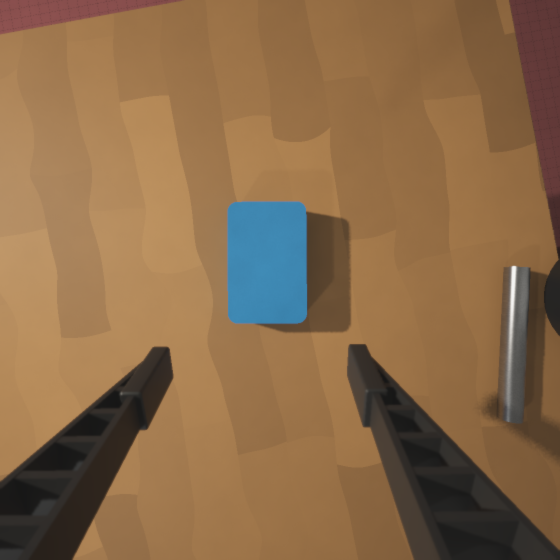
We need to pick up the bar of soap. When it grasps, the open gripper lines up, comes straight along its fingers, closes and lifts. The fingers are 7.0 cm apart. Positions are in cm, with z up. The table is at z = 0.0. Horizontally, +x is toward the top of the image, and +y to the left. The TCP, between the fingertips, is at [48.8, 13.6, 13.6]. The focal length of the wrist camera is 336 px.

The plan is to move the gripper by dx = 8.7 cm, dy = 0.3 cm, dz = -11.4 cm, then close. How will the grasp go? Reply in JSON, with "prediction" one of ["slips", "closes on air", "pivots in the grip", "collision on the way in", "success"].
{"prediction": "success"}
